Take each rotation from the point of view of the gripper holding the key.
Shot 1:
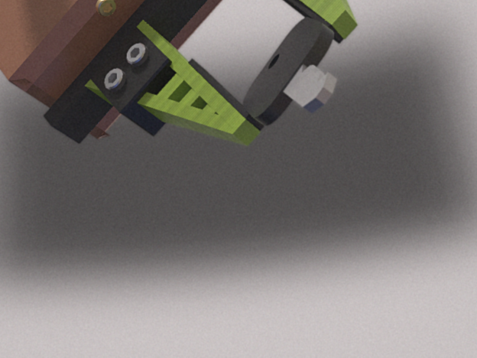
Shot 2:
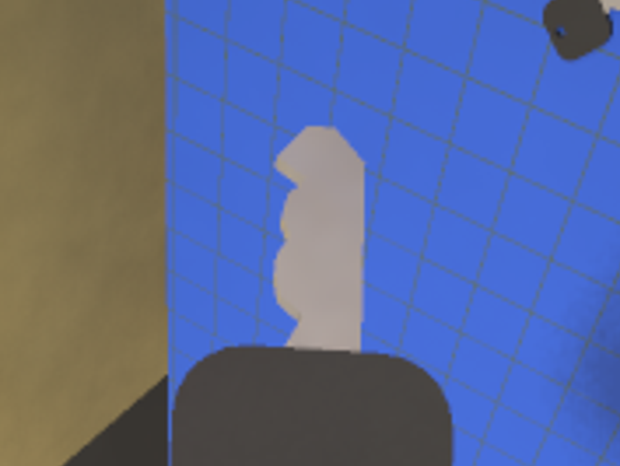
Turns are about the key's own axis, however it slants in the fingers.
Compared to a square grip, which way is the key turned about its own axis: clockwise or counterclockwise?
Clockwise
